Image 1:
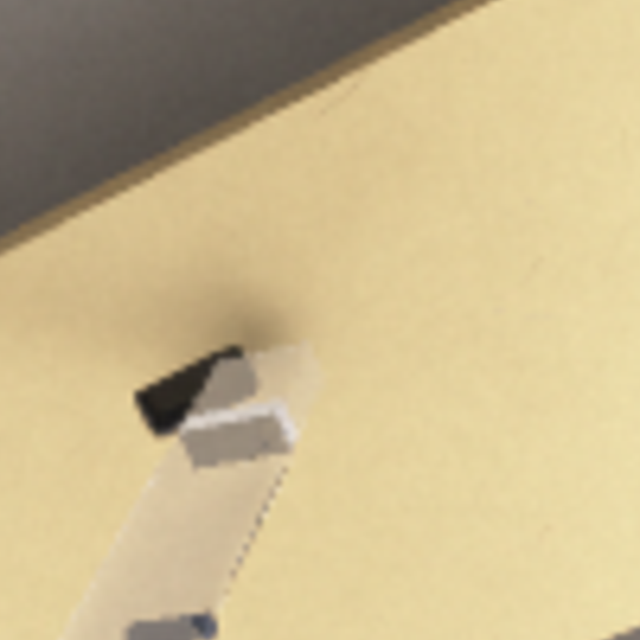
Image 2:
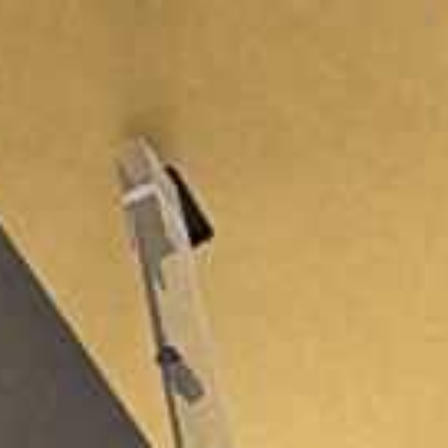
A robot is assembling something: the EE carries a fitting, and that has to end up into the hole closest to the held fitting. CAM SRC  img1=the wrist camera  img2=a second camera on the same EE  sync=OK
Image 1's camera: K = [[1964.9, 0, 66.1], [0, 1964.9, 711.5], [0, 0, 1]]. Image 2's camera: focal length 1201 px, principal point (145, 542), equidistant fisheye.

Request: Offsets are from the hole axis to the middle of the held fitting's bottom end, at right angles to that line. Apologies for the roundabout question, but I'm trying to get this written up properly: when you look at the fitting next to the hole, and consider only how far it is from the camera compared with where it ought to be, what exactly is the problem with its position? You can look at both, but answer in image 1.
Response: It's too close to the camera
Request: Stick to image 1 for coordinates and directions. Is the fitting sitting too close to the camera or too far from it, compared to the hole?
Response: Too close
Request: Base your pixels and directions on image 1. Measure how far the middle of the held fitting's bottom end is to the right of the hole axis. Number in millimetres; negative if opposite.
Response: 5.1
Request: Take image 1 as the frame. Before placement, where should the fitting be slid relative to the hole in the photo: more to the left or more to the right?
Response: It should be slid more to the left.
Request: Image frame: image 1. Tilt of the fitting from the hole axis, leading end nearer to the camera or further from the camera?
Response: Nearer
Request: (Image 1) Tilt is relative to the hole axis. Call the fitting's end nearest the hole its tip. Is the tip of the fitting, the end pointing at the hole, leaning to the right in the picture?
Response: Yes
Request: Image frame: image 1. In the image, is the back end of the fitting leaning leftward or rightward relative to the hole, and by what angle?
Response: Leftward, 22°
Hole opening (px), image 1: (196, 392)
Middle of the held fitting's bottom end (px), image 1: (272, 369)
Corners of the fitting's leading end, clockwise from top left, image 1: (216, 361), (312, 340), (328, 378), (233, 397)
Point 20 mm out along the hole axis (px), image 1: (214, 548)
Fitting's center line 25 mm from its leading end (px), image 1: (145, 611)
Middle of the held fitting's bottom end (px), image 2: (144, 167)
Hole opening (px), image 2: (175, 210)
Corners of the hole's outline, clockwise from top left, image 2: (138, 186), (171, 168), (211, 235), (179, 251)
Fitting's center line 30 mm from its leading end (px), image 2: (200, 422)
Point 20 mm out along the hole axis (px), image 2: (172, 295)
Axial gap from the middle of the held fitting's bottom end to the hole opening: 1.8 mm
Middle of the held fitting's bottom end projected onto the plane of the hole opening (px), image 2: (145, 162)
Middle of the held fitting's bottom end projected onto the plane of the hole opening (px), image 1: (269, 357)
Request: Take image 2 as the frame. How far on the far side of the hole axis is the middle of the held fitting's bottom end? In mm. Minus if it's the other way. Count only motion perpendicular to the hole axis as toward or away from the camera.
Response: -4.4
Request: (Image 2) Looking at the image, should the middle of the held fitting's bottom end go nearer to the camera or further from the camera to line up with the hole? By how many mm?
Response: Further, 4.4 mm
